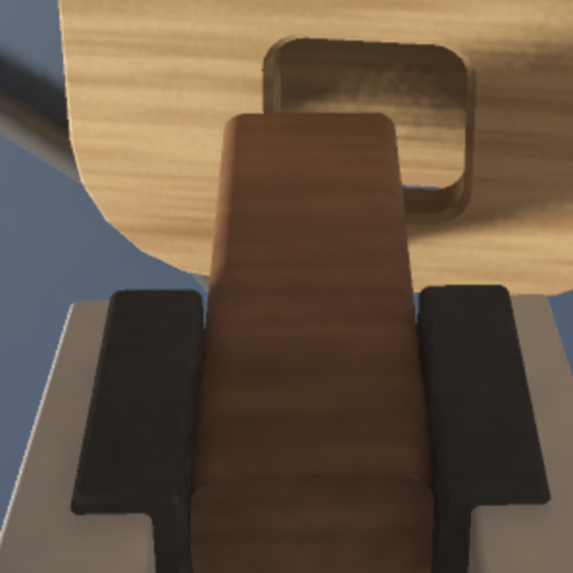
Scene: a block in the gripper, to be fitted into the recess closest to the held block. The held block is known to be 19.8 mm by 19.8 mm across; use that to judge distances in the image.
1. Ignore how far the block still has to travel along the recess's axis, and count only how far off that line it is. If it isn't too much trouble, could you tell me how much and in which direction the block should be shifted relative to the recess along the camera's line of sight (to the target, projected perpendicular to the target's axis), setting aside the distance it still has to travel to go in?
7 mm toward the camera

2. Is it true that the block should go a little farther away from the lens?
No

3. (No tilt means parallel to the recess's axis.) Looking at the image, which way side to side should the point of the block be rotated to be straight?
Right

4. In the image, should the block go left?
No

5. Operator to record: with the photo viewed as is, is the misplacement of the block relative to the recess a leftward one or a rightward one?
Leftward

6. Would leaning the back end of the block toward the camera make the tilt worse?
Yes

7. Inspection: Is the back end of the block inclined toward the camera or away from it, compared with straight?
The back end is inclined 2° toward the camera.

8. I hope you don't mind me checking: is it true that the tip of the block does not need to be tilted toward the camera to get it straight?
No
